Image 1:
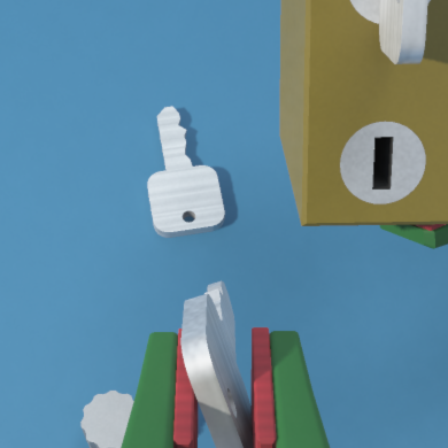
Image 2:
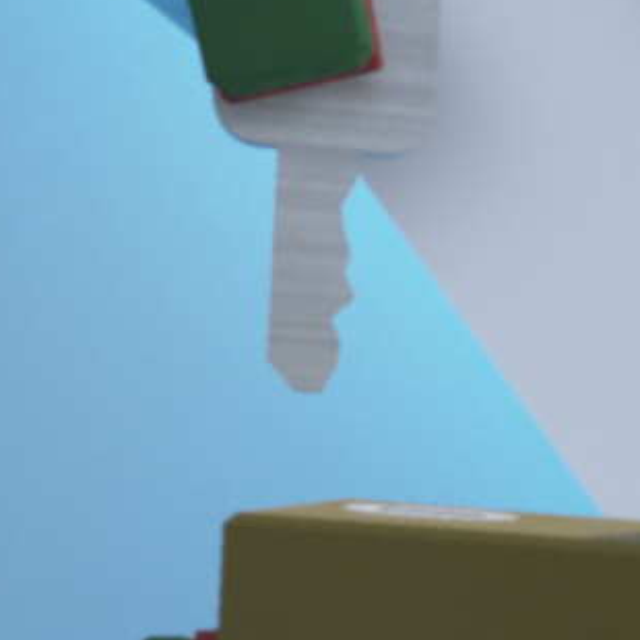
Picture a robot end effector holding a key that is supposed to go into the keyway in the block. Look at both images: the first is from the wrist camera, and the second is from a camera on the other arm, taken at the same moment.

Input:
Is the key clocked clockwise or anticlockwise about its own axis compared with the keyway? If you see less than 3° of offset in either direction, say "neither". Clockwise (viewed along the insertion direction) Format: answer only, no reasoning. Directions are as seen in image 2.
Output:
anticlockwise

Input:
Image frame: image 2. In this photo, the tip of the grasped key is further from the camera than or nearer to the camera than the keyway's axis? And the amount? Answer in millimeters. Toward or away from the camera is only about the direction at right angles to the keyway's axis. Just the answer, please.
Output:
further, 31.7 mm

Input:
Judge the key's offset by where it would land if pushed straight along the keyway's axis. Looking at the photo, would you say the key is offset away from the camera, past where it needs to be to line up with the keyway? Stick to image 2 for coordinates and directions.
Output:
Yes

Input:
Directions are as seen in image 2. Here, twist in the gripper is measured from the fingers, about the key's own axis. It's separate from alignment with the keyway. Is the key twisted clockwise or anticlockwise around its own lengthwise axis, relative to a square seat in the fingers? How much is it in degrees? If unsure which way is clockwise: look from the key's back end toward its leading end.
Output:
anticlockwise, 18.0°

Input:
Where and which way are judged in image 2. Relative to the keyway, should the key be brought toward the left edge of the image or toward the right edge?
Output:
It should be brought toward the right edge.

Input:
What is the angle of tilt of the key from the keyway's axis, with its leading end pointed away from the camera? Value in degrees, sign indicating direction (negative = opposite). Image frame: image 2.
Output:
0.0

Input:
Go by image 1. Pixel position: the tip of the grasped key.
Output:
[219, 290]

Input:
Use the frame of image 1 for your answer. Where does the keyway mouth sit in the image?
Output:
[382, 163]

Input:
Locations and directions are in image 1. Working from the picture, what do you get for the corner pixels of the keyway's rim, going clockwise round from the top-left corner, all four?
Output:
[374, 137], [393, 136], [390, 189], [372, 189]

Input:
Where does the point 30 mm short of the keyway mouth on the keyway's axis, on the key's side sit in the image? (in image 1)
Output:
[414, 218]

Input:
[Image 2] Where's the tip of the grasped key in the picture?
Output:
[307, 392]

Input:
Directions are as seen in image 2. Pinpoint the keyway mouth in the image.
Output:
[430, 512]

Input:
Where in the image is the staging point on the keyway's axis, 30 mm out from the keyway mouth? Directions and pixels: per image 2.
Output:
[453, 138]

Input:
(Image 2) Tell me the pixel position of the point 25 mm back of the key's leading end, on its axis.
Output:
[321, 133]

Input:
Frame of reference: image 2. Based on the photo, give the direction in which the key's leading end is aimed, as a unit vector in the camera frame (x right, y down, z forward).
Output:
[-0.07, 0.99, 0.09]

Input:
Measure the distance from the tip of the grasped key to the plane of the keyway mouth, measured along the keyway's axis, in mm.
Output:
9.2 mm

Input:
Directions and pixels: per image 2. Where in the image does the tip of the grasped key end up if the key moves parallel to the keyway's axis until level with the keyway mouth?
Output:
[302, 487]

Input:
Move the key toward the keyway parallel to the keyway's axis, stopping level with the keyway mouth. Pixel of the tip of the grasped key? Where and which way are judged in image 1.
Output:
[219, 271]
